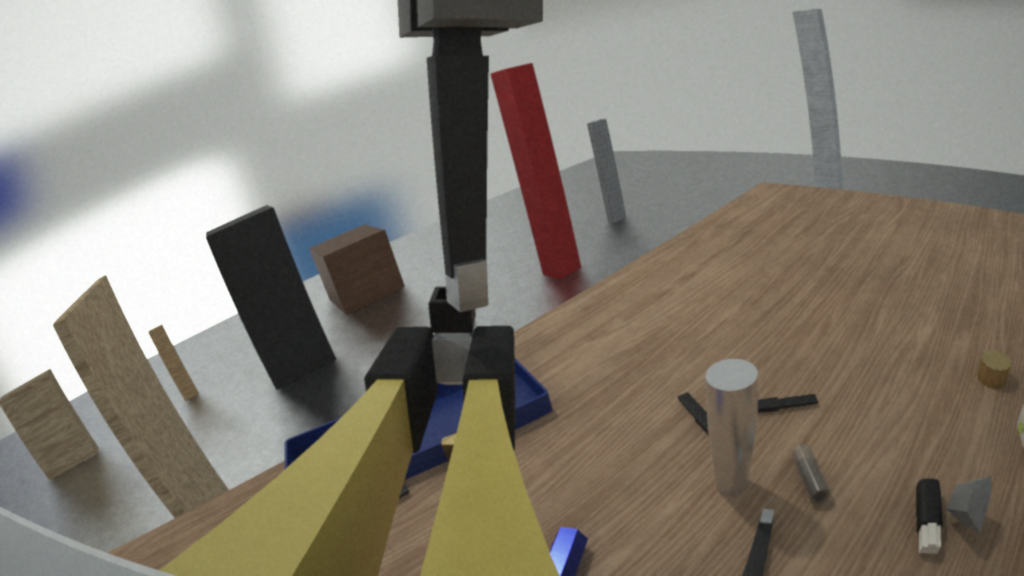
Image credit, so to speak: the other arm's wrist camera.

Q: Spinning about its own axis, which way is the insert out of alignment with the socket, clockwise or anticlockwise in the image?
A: It's out anticlockwise.
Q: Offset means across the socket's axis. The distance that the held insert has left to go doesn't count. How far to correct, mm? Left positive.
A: 3 mm
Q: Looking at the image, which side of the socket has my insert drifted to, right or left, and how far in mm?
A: Right, 3 mm
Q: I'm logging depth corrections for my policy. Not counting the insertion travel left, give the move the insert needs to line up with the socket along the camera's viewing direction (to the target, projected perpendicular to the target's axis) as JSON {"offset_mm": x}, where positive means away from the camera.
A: {"offset_mm": 13}
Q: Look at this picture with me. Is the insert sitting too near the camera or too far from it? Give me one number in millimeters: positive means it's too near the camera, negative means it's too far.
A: +13 mm
